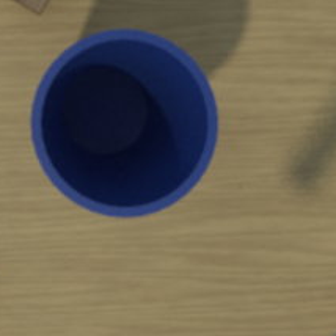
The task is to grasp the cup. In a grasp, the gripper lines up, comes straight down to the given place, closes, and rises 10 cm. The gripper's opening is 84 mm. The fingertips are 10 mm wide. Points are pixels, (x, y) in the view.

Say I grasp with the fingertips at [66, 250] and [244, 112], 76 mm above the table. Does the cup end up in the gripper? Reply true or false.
false
